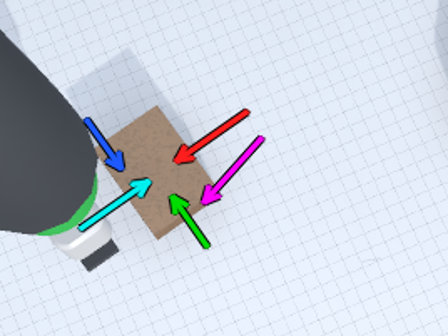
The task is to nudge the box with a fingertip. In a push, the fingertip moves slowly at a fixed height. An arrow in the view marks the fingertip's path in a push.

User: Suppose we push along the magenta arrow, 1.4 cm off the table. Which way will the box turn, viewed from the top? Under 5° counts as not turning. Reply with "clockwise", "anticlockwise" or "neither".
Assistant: clockwise
